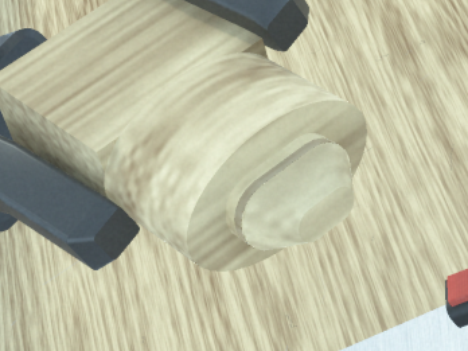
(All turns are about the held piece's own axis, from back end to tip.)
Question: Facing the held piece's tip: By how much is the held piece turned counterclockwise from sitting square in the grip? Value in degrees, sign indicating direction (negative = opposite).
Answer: -17.9
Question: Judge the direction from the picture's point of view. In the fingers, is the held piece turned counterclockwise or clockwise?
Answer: clockwise
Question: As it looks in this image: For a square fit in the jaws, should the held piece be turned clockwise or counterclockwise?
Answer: counterclockwise
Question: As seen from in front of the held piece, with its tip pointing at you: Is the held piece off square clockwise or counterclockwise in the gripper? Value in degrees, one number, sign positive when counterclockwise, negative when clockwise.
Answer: -17.9
